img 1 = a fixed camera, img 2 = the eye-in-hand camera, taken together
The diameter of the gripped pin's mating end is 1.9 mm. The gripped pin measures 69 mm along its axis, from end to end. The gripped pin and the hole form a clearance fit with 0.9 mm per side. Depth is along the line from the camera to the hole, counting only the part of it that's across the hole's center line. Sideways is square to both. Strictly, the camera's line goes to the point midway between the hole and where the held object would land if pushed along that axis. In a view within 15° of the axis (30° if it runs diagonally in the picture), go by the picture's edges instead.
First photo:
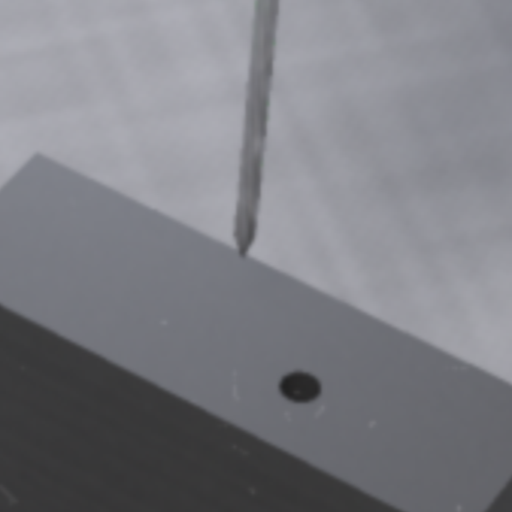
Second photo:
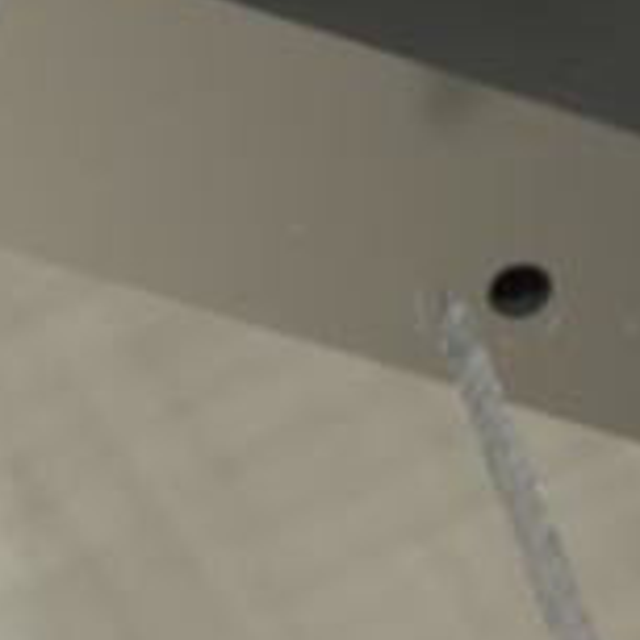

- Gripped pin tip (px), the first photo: (242, 257)
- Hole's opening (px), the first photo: (300, 387)
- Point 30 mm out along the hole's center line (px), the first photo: (331, 132)
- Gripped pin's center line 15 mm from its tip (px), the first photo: (254, 131)
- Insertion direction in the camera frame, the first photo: [0.03, 0.68, 0.73]
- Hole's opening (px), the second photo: (519, 291)
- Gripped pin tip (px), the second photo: (441, 290)
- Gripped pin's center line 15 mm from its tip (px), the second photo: (500, 444)
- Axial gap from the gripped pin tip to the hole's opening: 9.0 mm
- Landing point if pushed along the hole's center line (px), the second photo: (410, 211)
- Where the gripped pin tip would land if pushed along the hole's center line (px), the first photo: (235, 329)
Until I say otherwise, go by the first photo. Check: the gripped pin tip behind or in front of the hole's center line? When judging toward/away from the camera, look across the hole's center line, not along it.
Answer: Behind
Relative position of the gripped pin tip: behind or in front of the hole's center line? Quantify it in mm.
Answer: Behind, 5.9 mm
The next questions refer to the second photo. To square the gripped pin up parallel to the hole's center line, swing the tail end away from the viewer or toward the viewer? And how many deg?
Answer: Toward, 0.8°
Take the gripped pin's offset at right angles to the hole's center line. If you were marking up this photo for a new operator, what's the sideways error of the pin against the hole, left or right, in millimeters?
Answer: Left, 3.8 mm
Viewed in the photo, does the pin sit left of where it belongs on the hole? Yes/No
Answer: Yes
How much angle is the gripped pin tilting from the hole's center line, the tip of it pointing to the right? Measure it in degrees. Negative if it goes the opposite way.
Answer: 0.4
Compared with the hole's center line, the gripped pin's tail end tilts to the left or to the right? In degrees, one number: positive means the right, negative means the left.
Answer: -0.4
